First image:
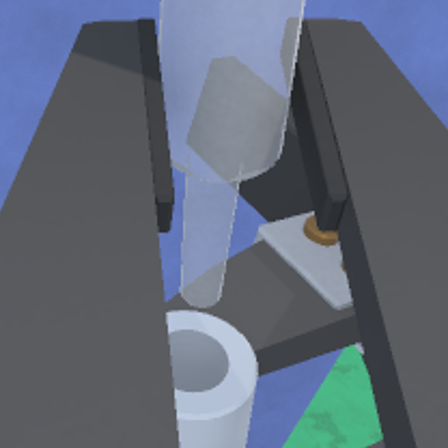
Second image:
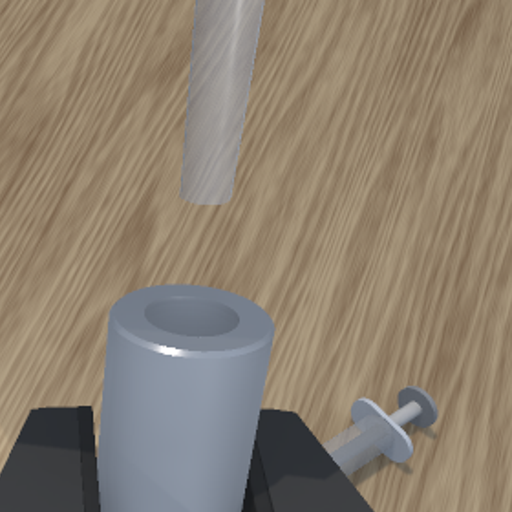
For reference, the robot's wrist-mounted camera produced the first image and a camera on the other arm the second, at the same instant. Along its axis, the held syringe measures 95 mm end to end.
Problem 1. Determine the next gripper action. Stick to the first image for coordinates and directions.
It's lined up and straight, so push it straight in.
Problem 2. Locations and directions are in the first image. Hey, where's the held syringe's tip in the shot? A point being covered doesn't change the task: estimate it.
[200, 292]
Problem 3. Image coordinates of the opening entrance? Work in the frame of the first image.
[189, 360]
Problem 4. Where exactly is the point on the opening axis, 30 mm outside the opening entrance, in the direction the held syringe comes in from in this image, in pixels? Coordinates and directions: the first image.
[215, 137]
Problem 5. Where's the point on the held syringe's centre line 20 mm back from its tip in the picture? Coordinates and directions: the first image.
[217, 136]
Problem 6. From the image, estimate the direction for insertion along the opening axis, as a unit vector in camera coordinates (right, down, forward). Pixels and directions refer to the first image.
[0.00, 0.81, 0.59]
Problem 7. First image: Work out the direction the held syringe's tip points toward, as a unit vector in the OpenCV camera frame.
[0.01, 0.80, 0.59]
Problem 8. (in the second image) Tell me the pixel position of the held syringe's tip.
[205, 197]
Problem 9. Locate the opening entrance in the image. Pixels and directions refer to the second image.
[191, 315]
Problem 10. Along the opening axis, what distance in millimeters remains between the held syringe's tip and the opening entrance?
10 mm
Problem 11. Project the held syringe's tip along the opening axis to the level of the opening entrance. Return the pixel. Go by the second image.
[189, 316]
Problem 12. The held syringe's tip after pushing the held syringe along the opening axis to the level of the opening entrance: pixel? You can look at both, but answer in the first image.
[192, 360]
